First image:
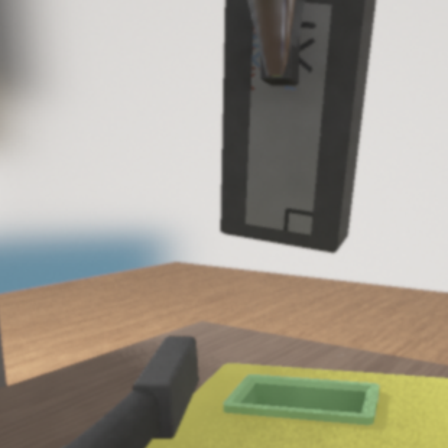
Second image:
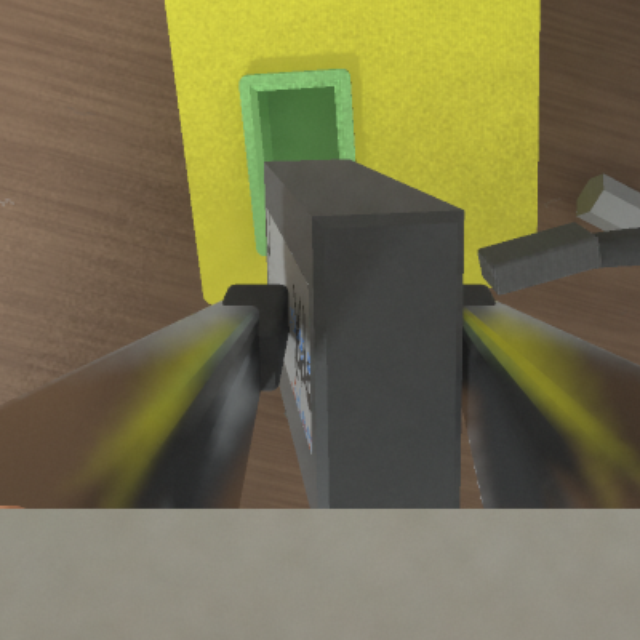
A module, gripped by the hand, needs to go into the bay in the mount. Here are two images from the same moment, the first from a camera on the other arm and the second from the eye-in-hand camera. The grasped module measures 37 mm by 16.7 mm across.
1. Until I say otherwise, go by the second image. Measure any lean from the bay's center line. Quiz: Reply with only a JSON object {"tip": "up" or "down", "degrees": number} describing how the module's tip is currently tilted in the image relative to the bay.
{"tip": "down", "degrees": 8}
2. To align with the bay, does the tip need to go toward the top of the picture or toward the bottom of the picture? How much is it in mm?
up, 5.3 mm
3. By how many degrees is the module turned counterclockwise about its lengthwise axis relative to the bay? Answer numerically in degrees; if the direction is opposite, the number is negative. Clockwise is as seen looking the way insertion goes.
-4
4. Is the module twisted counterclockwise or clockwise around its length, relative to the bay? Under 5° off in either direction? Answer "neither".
neither
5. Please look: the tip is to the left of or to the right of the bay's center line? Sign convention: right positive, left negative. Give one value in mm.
3.9
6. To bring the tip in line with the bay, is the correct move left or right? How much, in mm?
left, 3.9 mm
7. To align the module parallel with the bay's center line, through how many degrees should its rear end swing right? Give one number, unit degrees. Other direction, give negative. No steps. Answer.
-10
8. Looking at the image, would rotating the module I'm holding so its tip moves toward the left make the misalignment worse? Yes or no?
Yes
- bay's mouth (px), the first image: (304, 393)
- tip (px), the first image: (285, 237)
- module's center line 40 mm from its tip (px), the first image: (294, 103)
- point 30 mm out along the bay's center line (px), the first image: (304, 307)
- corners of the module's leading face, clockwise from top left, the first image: (224, 234), (242, 222), (343, 239), (333, 253)
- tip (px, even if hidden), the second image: (308, 252)
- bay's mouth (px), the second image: (301, 166)
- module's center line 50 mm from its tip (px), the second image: (356, 327)
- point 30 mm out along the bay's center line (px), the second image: (295, 196)
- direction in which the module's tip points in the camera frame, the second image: [-0.19, -0.17, 0.97]
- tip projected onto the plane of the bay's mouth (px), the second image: (316, 185)
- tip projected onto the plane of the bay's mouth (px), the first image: (286, 396)
